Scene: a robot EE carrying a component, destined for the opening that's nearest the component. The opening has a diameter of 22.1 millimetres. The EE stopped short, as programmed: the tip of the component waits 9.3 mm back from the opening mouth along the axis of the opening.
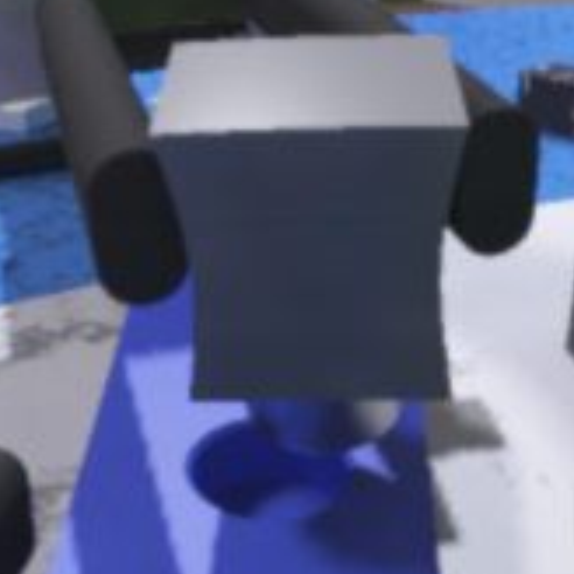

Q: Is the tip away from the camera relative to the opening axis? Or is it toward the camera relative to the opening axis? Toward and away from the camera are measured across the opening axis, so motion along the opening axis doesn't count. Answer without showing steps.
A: Away

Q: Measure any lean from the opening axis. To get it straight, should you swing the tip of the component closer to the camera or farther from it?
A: closer

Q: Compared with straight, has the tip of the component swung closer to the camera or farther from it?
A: farther

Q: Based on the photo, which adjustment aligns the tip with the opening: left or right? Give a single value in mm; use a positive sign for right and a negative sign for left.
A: -7
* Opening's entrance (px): (269, 465)
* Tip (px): (323, 403)
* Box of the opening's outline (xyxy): [191, 420, 348, 516]
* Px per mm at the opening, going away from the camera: 4.4
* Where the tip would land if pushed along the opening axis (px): (321, 458)
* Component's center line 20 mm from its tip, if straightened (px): (328, 272)
